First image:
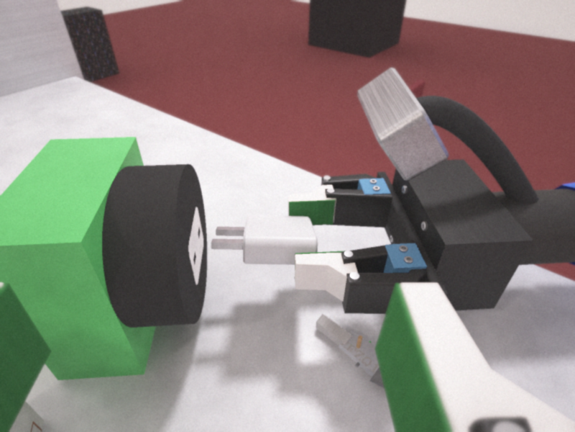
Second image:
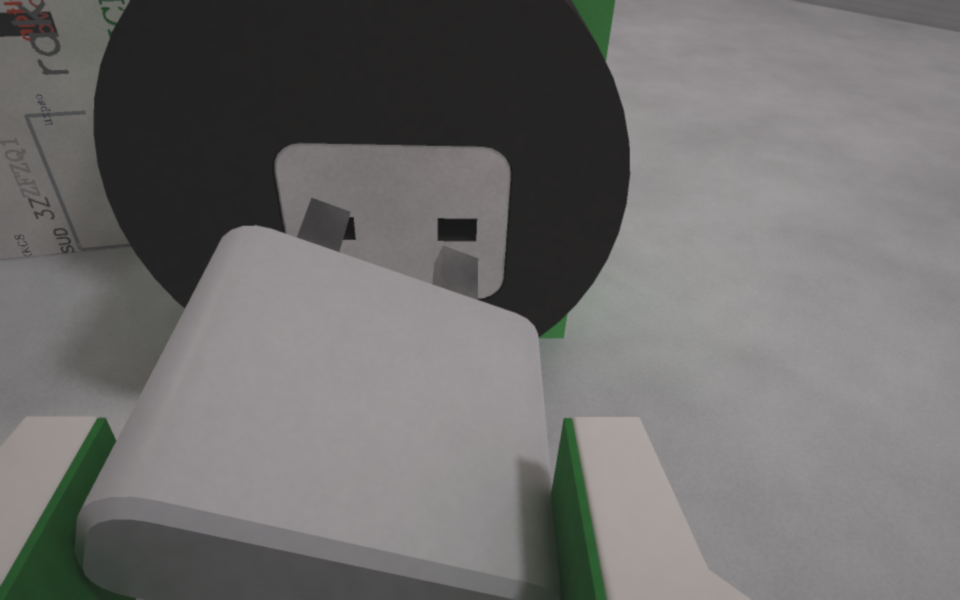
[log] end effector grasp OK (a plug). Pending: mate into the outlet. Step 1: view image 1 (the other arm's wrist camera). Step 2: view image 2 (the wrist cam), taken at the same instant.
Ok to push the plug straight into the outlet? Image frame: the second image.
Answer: No. Tilt the plug's back end 3.8 degrees toward the camera, pivoting on its tip. Roll it 22.4 degrees counterclockwise, as seen from its back end. Move the plug 5.2 mm away from the camera. Then push it straight in.
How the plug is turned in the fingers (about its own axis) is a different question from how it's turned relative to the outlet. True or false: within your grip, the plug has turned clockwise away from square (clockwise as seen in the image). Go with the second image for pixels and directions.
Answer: True
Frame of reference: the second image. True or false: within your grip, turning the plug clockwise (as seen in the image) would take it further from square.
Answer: True
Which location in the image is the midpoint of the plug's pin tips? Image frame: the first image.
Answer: (213, 237)
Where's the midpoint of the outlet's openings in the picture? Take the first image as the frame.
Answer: (197, 245)
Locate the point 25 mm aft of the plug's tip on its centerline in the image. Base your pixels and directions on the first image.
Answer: (256, 238)
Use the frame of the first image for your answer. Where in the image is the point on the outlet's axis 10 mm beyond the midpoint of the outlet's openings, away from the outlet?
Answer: (213, 244)
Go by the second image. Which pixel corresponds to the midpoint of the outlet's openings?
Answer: (396, 229)
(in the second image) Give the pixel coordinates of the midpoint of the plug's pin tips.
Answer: (394, 236)
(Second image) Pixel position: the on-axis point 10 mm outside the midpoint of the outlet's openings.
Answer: (392, 260)
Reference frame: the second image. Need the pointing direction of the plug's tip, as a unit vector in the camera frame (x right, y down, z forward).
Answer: [0.01, -0.66, 0.75]
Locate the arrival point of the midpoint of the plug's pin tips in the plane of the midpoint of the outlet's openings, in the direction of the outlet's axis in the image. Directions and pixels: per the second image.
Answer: (398, 204)
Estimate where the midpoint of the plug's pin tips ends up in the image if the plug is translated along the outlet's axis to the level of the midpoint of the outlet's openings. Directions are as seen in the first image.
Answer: (195, 237)
